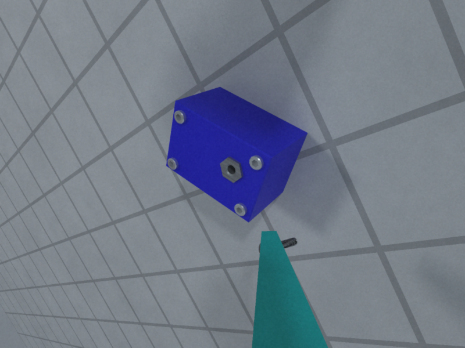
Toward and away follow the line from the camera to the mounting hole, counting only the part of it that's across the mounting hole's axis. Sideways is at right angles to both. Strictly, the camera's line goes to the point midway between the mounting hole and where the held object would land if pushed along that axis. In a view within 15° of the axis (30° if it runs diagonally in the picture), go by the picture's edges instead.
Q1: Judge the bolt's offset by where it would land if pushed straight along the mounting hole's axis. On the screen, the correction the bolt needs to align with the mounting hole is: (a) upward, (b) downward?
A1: (a) upward

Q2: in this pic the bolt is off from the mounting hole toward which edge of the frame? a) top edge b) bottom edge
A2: b

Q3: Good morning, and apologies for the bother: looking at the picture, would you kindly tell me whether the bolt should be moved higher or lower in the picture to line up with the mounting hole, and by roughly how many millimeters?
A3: Higher, by 38.6 mm

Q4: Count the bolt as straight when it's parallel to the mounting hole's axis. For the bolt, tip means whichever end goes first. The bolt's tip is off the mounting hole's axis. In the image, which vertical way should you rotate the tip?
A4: Up

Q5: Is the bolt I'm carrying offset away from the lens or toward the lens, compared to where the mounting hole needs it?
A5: It's offset toward the lens.

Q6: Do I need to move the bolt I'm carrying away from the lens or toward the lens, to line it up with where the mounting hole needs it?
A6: I need to move it away from the lens.
